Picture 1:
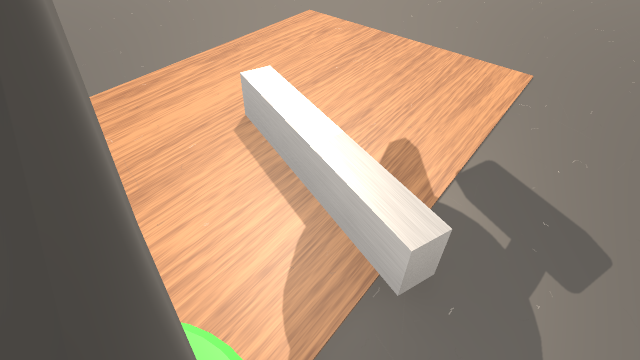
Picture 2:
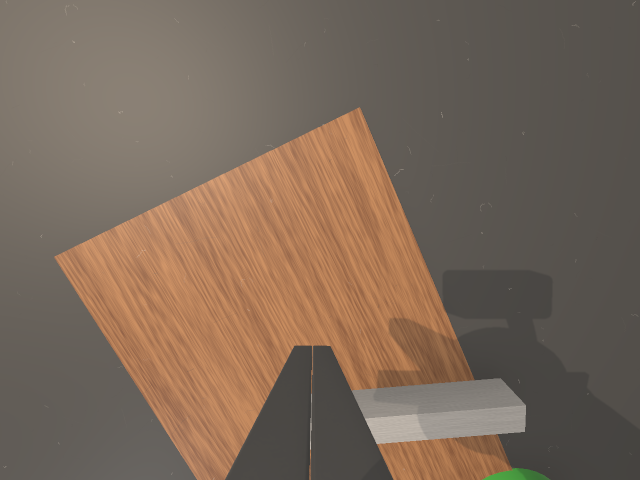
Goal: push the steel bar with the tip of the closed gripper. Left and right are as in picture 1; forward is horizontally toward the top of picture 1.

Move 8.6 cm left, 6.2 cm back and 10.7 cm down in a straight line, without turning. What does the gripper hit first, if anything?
The steel bar
